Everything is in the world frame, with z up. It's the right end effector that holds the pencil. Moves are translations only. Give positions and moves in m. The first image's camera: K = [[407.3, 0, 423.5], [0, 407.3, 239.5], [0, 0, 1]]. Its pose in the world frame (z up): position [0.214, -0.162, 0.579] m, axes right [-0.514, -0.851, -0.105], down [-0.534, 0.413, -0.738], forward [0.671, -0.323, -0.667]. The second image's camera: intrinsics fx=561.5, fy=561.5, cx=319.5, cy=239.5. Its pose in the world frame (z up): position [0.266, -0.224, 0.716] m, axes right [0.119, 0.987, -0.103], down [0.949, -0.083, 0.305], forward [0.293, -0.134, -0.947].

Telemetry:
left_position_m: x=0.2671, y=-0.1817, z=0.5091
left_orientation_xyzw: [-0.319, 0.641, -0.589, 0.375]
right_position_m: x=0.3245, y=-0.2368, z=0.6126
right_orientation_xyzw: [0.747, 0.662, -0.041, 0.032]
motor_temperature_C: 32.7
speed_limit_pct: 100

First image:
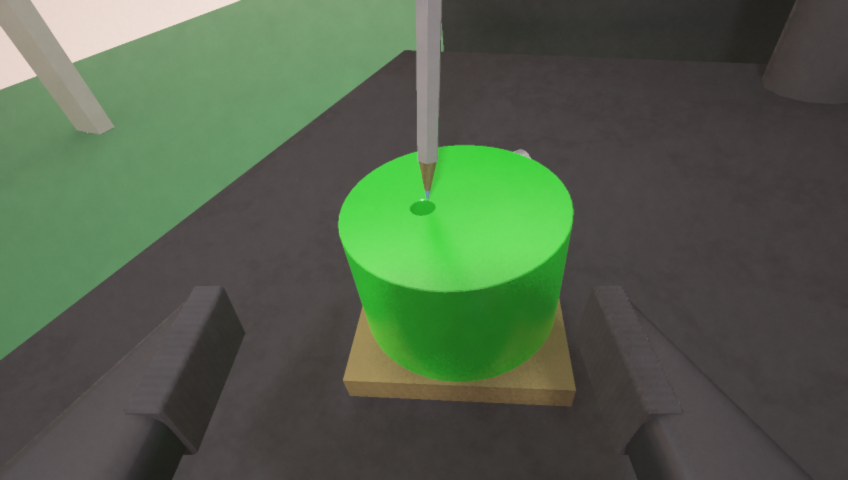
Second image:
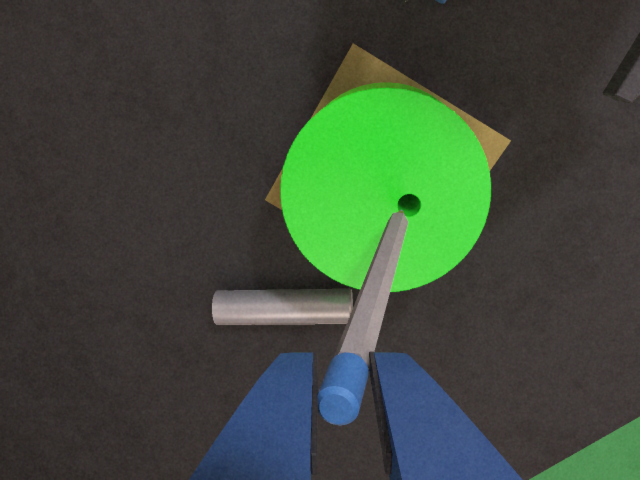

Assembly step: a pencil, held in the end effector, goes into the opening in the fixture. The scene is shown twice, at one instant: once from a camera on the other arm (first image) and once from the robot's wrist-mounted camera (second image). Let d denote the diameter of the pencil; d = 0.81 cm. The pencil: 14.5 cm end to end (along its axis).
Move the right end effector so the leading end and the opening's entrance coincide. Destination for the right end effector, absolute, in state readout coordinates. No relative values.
x=0.3230, y=-0.2335, z=0.6109
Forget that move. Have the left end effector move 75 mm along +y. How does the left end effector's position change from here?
x=0.0000, y=0.0750, z=0.0000
